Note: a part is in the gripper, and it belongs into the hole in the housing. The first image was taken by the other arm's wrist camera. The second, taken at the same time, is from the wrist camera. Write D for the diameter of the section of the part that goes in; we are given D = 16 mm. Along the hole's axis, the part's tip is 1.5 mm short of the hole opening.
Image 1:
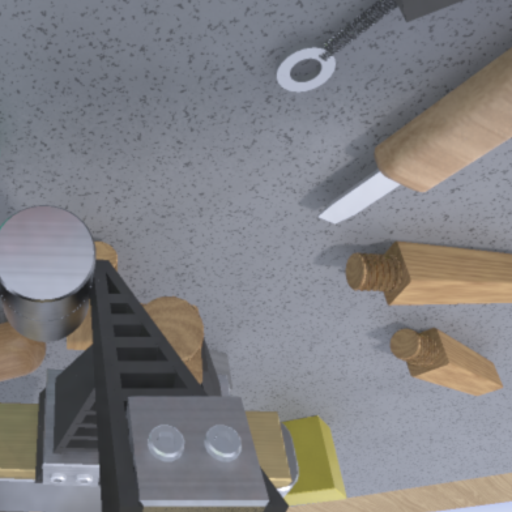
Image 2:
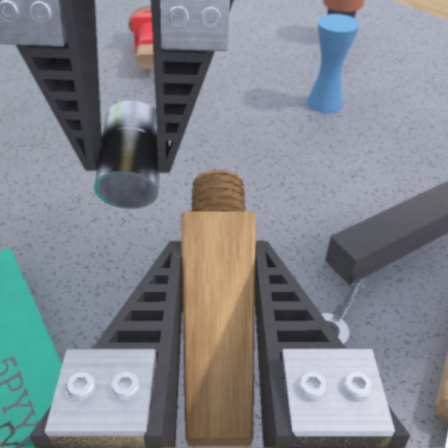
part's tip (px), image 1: (170, 328)
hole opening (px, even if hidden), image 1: (45, 299)
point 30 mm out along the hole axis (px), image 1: (47, 333)
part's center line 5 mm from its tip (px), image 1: (166, 333)
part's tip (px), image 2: (218, 183)
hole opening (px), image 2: (126, 191)
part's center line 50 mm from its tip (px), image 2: (218, 351)
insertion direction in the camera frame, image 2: [0.00, -0.83, 0.56]
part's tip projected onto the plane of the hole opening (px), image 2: (218, 179)
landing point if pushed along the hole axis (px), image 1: (171, 326)
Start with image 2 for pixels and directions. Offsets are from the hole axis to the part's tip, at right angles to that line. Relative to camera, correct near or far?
Far
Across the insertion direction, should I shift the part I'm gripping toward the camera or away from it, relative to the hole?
I should shift it away from the camera.
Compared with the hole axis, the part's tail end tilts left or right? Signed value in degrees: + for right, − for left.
0
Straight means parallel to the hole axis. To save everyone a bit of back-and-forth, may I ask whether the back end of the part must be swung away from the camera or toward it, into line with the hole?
Toward
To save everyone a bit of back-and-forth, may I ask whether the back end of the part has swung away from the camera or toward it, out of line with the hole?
Away
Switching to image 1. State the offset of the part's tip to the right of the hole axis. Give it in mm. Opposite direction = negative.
29
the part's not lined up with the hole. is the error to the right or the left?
to the right
